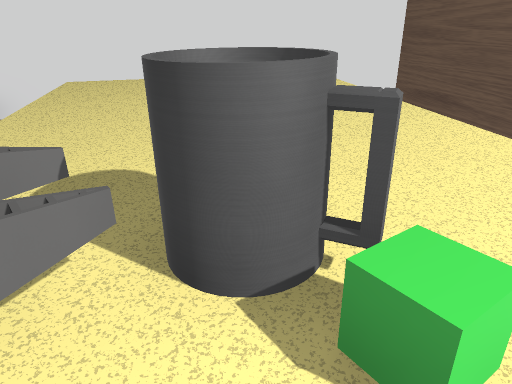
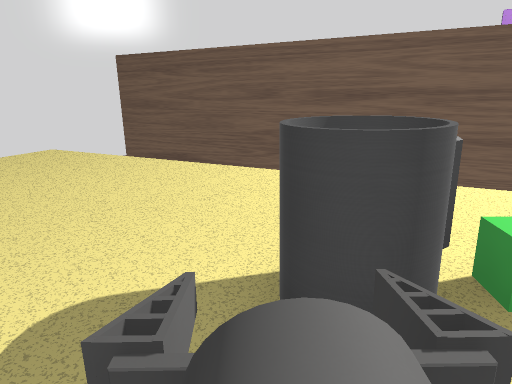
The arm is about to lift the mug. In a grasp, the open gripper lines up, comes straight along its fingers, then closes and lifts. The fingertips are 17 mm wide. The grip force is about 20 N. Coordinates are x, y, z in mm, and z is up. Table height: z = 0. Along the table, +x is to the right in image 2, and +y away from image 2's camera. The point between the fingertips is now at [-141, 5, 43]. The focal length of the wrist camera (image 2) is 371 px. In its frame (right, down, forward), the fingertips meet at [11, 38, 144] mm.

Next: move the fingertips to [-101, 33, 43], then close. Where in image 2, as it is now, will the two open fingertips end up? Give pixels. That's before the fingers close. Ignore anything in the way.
[292, 259] and [443, 256]

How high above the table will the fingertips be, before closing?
43 mm

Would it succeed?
No

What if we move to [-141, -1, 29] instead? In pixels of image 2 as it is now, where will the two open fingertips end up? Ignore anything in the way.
[195, 332] and [376, 330]

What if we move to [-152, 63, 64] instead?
[190, 198] and [323, 196]

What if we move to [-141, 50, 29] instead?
[211, 270] and [345, 268]

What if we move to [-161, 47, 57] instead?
[167, 221] and [309, 219]
